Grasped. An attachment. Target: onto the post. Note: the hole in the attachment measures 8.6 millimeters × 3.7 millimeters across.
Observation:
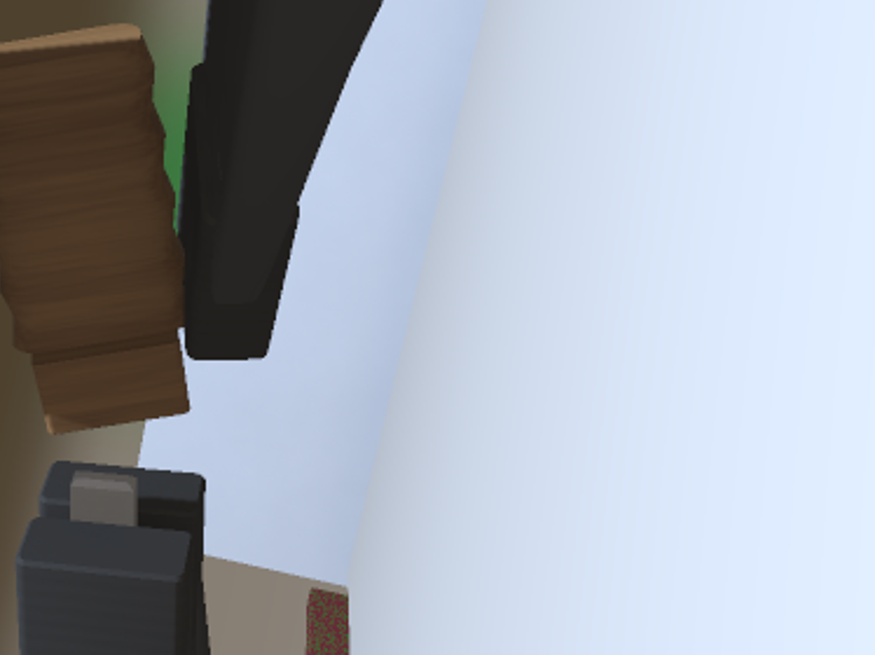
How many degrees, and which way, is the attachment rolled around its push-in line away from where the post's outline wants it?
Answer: 12° counterclockwise.
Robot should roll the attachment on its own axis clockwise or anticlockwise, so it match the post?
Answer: clockwise
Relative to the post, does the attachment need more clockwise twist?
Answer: Yes.
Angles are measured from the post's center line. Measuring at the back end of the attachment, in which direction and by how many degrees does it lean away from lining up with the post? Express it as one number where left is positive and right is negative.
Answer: +9°
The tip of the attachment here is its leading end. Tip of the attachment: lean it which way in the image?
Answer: Left
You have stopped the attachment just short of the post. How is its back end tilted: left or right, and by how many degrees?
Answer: Left, 9°
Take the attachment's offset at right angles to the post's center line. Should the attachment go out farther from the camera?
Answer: No
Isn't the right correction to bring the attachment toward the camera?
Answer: Yes
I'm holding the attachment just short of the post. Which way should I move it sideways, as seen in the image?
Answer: Left.
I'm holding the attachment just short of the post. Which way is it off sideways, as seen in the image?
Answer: Right.
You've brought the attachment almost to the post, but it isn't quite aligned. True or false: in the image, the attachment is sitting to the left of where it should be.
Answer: False
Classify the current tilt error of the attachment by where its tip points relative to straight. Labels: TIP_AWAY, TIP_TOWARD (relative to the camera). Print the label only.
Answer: TIP_AWAY
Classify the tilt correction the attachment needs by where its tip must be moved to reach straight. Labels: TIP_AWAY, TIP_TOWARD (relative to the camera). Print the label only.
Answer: TIP_TOWARD
